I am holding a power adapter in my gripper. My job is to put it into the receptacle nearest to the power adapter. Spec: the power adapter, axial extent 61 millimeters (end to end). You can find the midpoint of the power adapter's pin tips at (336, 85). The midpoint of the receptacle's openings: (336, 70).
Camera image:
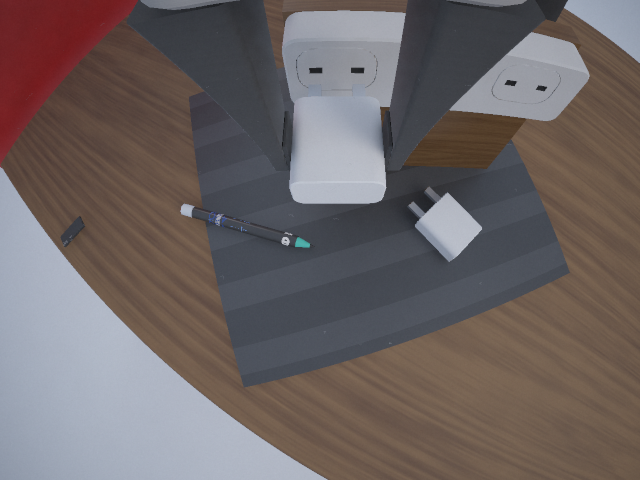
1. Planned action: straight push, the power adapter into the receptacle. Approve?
Yes. It's lined up and straight, so slide it straight in.
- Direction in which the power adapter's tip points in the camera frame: [0.01, -0.96, 0.28]
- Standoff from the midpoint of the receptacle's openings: 11.1 mm
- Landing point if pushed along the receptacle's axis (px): (336, 70)
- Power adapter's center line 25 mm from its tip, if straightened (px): (337, 125)
